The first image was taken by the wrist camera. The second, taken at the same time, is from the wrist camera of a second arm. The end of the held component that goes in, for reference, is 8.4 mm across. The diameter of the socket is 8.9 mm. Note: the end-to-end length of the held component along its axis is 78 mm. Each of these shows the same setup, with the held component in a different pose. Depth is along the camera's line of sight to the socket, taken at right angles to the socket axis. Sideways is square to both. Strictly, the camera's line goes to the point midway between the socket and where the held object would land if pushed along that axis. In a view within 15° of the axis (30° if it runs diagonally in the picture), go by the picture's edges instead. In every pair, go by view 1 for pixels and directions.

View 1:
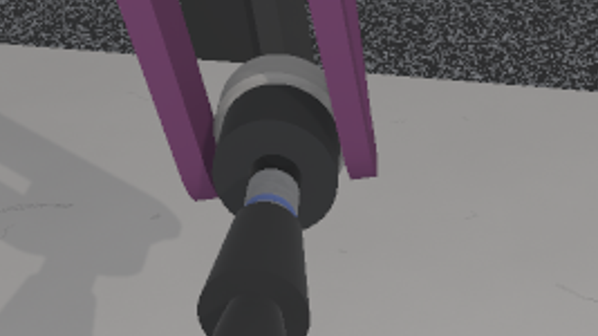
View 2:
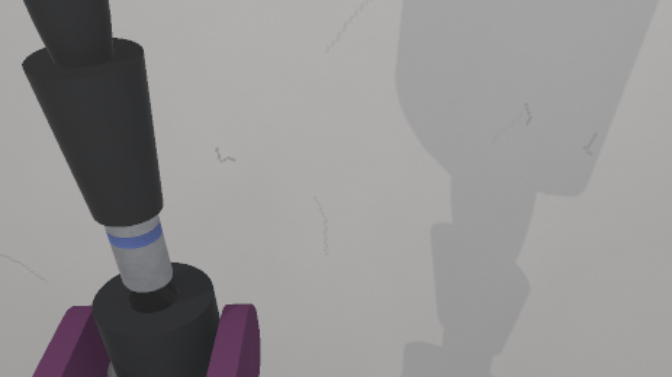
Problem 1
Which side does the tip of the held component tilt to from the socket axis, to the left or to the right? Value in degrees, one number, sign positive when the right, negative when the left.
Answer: 0
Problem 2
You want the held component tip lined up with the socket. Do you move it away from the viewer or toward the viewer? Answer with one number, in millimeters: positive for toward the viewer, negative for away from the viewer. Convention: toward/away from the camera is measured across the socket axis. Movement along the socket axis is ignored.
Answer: 0.1
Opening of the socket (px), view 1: (275, 179)
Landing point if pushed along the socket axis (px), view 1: (275, 179)
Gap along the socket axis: 3.9 mm

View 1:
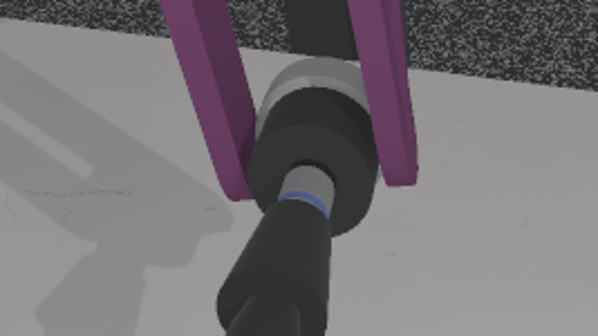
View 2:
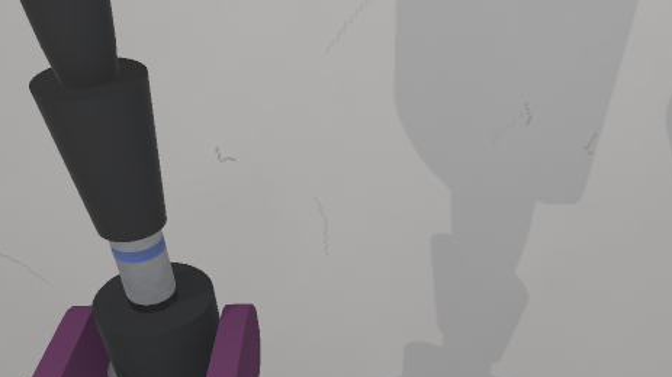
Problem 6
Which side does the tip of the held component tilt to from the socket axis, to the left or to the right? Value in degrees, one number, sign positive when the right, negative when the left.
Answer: 0
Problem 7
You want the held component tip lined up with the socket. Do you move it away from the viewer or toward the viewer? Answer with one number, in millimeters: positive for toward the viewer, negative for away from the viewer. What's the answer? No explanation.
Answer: 0.0
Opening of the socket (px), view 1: (310, 184)
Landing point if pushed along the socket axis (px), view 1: (310, 184)
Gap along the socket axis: 1.4 mm

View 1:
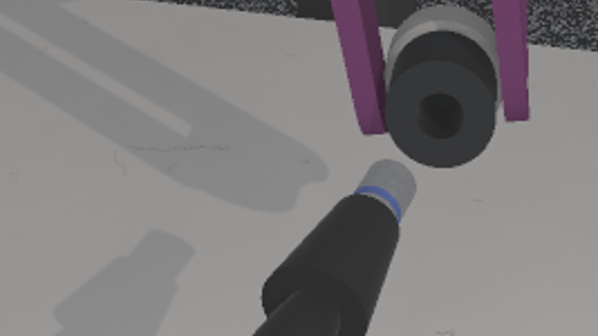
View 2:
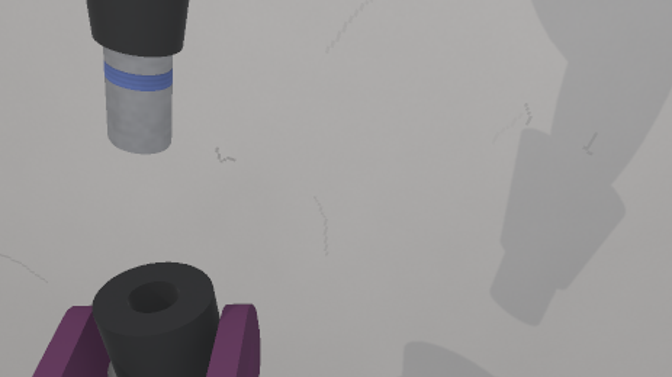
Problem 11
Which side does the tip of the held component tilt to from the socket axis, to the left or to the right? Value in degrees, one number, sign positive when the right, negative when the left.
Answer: 12
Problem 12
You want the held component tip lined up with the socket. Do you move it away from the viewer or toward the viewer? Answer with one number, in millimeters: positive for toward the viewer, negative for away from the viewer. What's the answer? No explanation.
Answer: -1.3
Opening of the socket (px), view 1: (440, 116)
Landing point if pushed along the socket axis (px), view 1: (406, 102)
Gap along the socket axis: 29.7 mm

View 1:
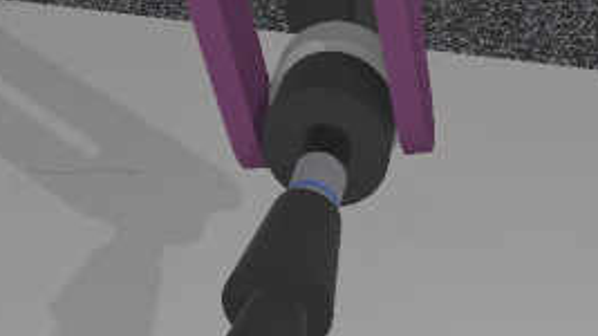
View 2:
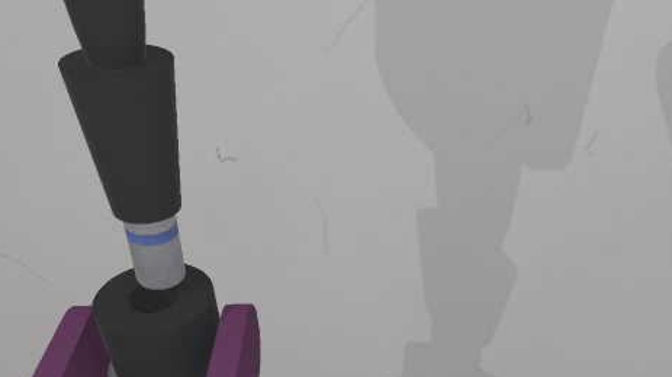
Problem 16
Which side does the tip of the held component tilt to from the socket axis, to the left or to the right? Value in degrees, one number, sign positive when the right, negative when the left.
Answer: 1
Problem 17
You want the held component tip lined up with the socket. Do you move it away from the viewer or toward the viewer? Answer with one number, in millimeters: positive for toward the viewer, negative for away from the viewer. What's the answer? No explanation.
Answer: 3.3
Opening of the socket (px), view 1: (326, 149)
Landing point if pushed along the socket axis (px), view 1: (323, 168)
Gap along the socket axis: 2.1 mm
